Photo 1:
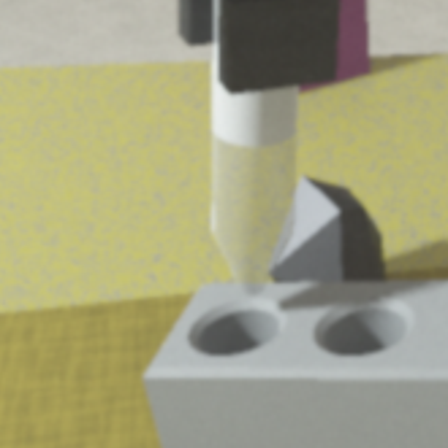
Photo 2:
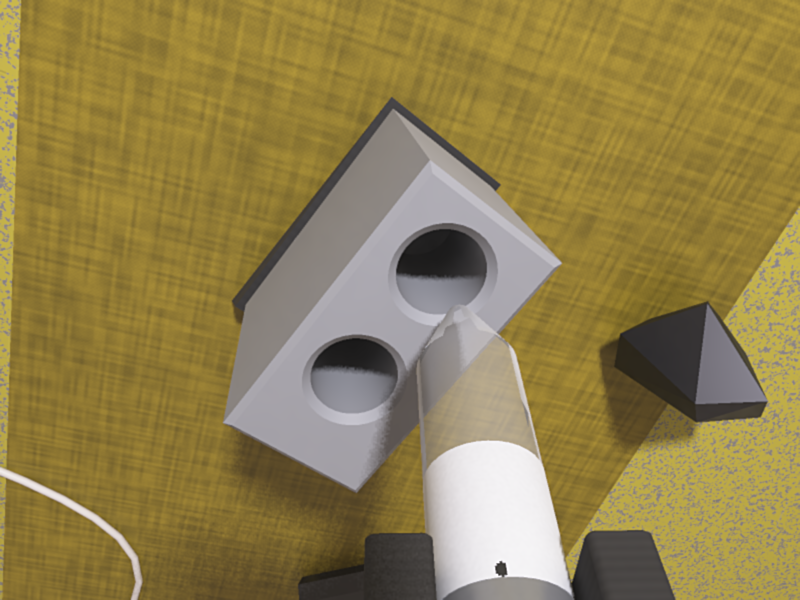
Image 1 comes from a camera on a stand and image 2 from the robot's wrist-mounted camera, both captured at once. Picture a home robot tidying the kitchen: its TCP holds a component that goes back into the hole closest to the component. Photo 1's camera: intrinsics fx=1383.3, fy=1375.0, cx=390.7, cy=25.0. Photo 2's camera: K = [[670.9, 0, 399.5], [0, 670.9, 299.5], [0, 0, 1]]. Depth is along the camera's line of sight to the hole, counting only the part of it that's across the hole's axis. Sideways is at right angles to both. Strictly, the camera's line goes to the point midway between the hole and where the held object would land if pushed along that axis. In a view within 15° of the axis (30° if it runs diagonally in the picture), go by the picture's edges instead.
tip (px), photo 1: (251, 290)
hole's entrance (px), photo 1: (237, 326)
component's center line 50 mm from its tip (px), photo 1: (255, 112)
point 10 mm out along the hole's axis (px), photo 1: (229, 292)
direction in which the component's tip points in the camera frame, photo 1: [-0.06, 0.93, 0.37]
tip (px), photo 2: (458, 313)
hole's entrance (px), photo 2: (443, 276)
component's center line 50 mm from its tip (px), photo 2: (486, 502)
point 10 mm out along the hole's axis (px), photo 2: (452, 294)
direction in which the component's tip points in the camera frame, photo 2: [-0.02, -0.59, 0.81]
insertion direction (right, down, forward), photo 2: [-0.13, -0.42, 0.90]
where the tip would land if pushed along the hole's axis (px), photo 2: (452, 300)
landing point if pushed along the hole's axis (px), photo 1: (257, 313)
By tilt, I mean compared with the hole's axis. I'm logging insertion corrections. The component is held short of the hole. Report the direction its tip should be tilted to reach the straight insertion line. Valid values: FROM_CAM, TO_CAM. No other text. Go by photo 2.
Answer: FROM_CAM
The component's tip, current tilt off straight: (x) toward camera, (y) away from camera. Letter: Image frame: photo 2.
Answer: x
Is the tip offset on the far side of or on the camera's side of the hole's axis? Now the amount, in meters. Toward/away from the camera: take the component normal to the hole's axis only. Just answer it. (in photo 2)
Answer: far side, 0.007 m
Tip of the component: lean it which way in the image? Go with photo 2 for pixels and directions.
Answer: Left
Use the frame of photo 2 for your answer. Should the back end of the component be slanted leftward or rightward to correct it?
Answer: It should be slanted rightward.
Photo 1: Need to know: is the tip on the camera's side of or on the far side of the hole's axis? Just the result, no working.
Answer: far side
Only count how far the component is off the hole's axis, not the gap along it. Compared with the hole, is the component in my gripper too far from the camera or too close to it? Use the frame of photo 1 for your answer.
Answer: It's too far from the camera.
